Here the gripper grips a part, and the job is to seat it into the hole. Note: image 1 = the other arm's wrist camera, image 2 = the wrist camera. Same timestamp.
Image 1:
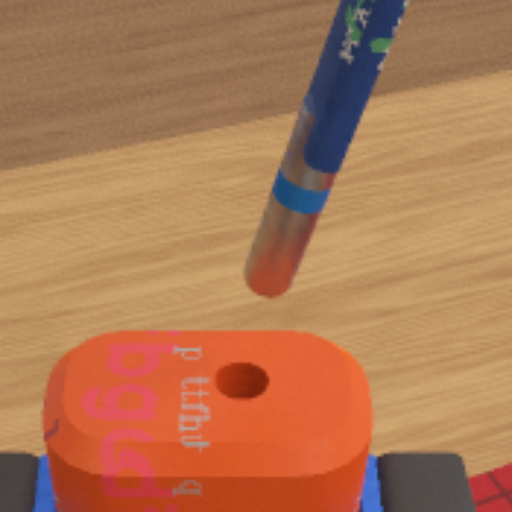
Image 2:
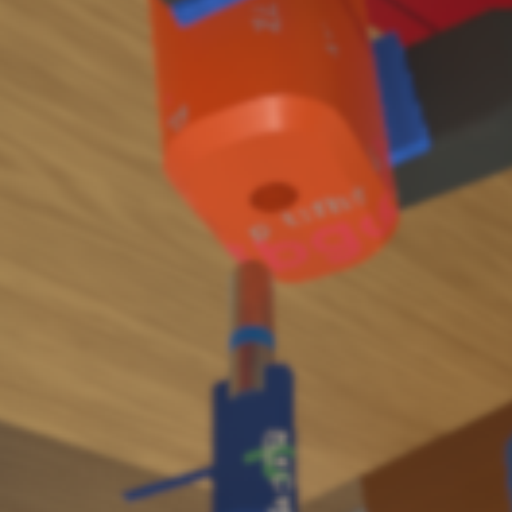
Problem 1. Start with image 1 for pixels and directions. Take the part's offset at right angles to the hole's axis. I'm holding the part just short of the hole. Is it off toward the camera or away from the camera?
It's off away from the camera.
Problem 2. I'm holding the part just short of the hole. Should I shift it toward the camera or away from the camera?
I should shift it toward the camera.
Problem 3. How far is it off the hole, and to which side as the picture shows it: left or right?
1.8 mm to the right
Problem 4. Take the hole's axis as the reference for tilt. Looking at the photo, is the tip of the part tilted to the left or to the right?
To the left.
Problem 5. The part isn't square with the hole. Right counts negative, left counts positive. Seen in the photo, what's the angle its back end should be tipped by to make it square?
15°
